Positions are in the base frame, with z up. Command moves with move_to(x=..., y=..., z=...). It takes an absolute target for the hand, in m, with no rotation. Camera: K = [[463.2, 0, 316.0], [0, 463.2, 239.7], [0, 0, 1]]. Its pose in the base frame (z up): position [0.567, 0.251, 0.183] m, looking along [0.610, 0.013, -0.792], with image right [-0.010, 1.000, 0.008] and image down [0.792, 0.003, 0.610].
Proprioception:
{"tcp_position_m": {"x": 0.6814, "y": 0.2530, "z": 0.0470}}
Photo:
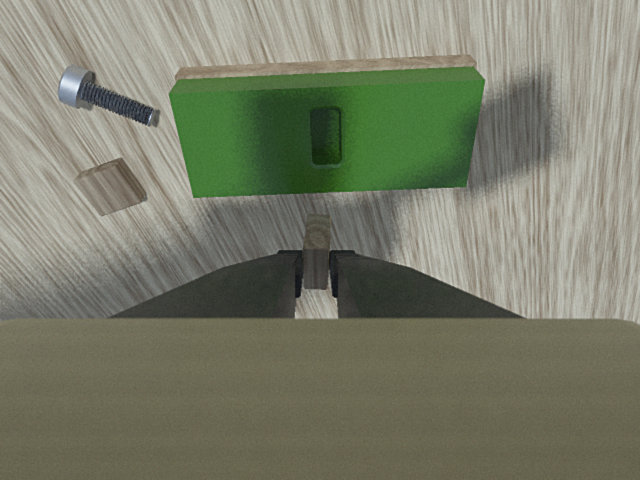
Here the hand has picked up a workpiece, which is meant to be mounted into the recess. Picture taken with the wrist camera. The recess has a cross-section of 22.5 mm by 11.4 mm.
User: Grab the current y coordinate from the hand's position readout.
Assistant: 0.2530
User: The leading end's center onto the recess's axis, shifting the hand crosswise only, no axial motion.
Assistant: move_to(x=0.6449, y=0.2553, z=0.0470)
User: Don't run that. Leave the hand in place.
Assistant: move_to(x=0.6814, y=0.2530, z=0.0470)
